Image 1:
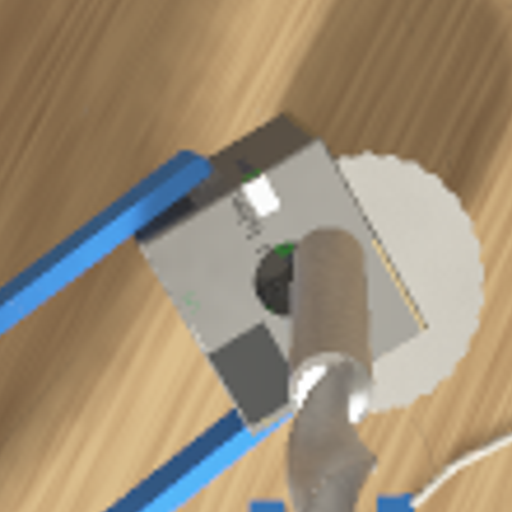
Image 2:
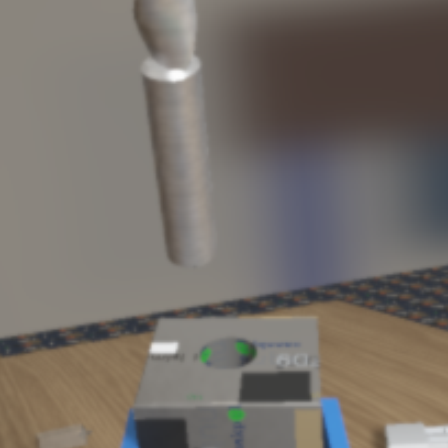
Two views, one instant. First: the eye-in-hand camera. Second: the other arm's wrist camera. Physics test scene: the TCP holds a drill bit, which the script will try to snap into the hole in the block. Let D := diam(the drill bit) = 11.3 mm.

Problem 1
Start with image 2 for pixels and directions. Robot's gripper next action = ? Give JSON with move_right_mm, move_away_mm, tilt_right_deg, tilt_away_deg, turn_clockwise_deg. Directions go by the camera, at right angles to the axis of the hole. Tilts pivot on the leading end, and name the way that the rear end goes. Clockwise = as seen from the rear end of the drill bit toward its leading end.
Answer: {"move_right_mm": 6.2, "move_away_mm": -6.4, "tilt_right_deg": 1, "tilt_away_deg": 15, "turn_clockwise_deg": 0}
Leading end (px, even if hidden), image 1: (329,258)
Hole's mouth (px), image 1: (292,279)
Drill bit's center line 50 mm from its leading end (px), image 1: (331,402)
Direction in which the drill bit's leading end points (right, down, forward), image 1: [0.02, -0.28, 0.96]
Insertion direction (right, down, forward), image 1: [-0.20, -0.15, 0.97]
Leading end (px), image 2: (192,254)
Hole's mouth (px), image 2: (228,352)
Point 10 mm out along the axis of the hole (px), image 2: (225,314)
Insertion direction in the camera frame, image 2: [0.06, 0.92, 0.38]
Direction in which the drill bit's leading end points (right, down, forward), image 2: [0.06, 0.80, 0.60]
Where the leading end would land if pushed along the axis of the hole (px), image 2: (199,340)
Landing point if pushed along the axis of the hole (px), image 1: (300,227)
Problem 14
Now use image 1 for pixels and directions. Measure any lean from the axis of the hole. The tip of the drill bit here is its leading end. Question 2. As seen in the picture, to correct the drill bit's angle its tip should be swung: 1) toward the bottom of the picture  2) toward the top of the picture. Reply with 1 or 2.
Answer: 1
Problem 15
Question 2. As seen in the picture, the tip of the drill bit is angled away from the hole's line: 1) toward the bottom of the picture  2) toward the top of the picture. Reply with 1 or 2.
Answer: 2
